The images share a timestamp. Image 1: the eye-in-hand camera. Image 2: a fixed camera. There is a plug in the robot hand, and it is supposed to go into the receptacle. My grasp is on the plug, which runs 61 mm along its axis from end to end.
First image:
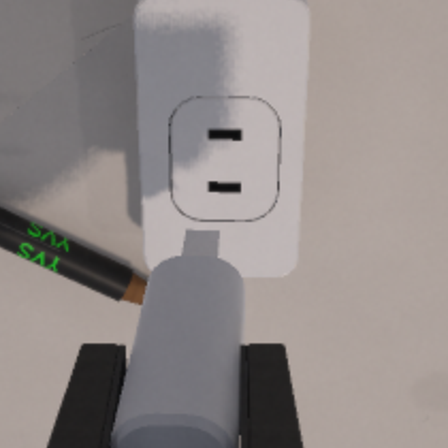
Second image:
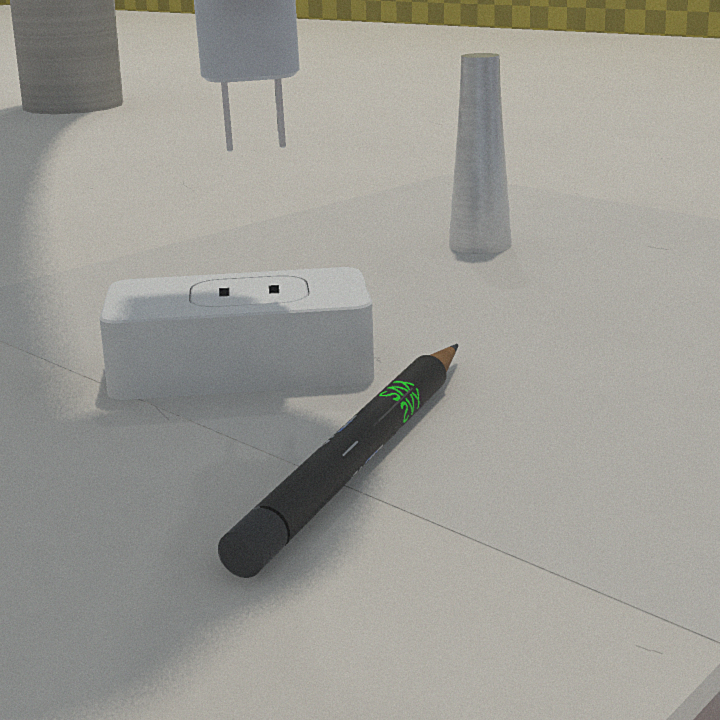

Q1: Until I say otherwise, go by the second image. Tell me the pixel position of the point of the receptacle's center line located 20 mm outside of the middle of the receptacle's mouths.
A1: (244, 214)

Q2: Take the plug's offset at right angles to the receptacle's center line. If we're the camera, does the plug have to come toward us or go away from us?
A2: away from us

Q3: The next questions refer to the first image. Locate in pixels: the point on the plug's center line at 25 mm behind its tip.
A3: (193, 336)

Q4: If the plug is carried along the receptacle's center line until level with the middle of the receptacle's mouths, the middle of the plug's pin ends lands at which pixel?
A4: (208, 177)

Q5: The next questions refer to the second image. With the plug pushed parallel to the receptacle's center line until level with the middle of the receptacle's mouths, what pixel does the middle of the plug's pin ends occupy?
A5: (264, 293)

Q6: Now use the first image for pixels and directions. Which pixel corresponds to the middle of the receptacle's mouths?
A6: (224, 161)

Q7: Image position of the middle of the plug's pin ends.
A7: (203, 262)

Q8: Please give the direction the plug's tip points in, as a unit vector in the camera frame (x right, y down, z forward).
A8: [0.04, -0.49, 0.87]

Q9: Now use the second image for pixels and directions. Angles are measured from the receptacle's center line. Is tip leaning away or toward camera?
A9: away

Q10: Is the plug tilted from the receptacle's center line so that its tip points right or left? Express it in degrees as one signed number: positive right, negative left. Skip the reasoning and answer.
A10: 1

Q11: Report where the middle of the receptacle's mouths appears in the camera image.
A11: (249, 290)

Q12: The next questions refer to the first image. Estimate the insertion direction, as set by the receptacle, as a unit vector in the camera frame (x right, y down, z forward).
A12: [0.00, -0.51, 0.86]

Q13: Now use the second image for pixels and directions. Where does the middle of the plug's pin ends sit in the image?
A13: (256, 147)
